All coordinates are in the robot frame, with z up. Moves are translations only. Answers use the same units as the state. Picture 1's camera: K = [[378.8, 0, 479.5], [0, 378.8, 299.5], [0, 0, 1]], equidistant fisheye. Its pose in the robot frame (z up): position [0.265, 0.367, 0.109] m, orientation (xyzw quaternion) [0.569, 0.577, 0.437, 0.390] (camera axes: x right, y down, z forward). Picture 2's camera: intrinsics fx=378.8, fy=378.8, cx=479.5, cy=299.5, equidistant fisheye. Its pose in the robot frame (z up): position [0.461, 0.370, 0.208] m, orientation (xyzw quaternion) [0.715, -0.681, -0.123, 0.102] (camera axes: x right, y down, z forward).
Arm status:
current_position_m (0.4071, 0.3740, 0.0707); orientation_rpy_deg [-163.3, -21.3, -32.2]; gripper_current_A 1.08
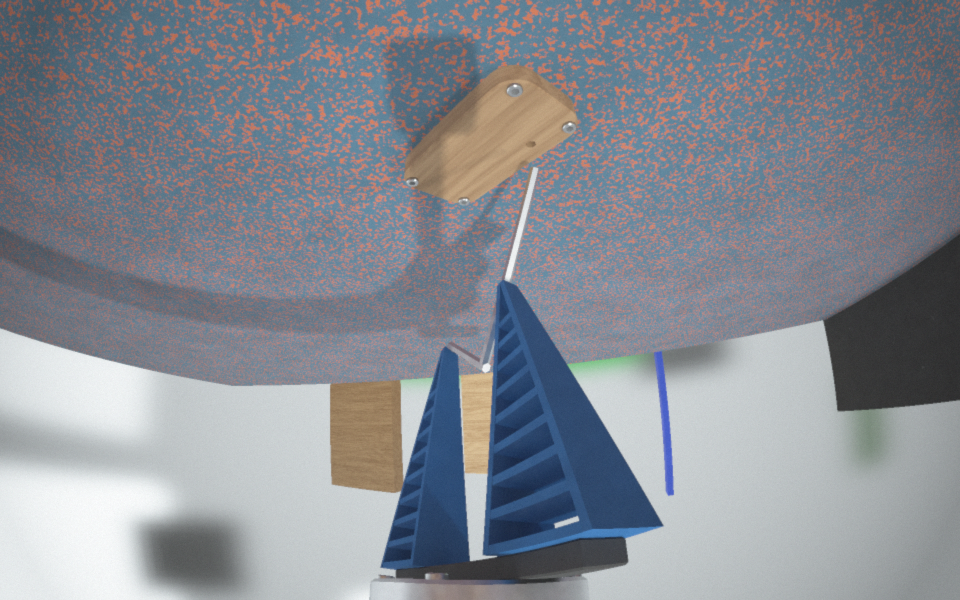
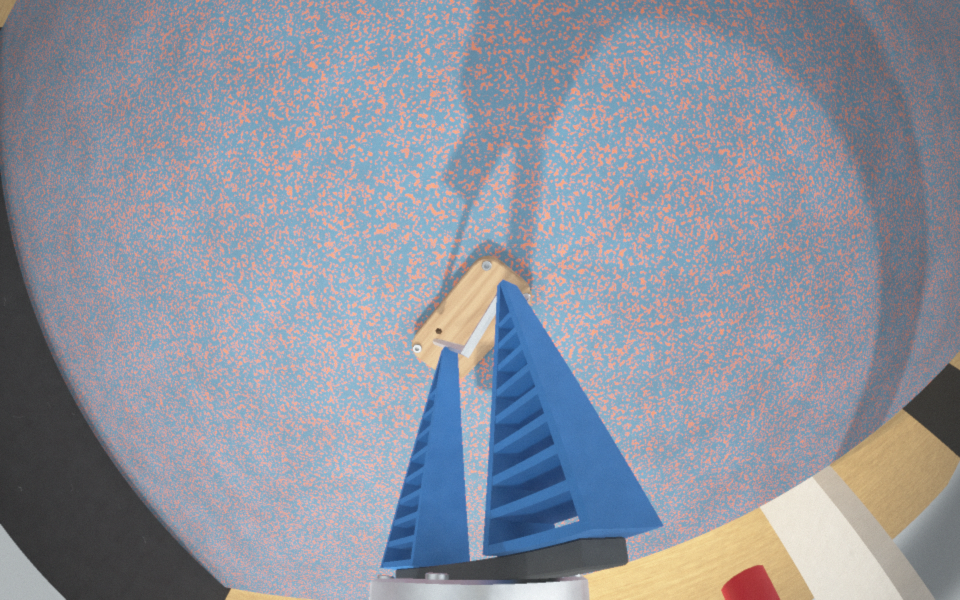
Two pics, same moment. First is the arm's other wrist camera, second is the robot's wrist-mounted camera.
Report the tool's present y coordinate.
0.3740 m
